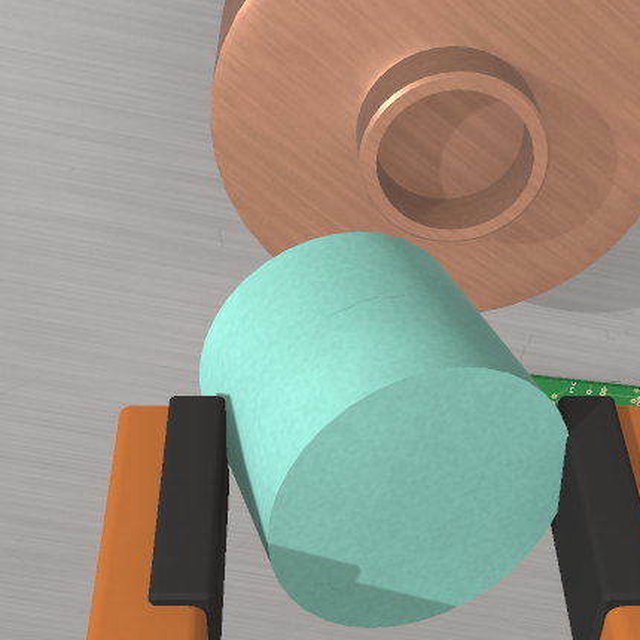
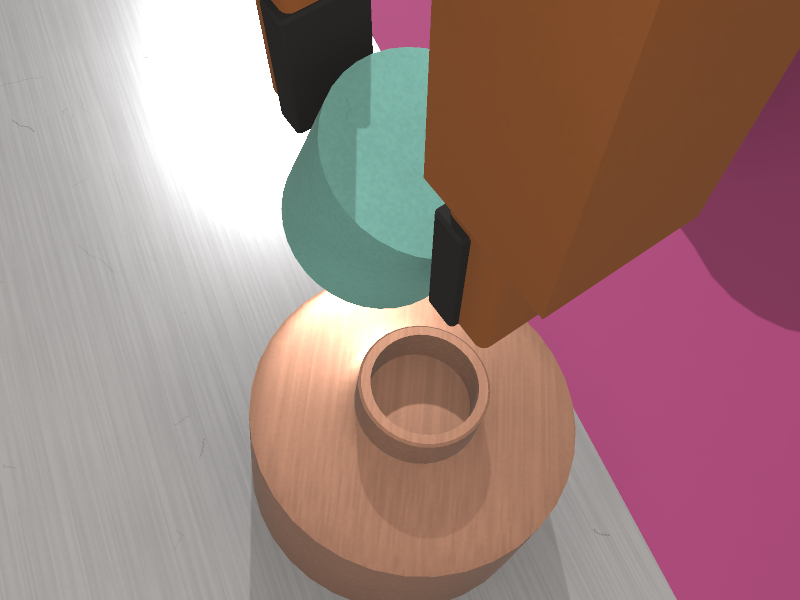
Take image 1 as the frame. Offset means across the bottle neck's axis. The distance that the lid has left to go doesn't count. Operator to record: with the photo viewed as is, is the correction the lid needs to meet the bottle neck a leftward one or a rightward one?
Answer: Rightward
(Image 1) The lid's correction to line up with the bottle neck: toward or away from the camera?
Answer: Toward
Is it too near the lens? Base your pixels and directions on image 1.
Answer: No
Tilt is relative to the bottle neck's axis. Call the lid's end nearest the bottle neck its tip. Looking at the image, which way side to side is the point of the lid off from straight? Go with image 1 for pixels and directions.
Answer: Left
